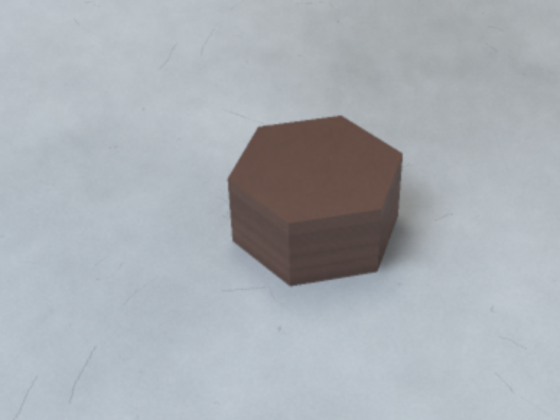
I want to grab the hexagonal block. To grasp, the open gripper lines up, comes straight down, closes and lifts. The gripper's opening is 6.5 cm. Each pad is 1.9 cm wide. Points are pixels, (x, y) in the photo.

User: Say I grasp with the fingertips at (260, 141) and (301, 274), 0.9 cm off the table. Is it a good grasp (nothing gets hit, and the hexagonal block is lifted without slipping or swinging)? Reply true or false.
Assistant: true
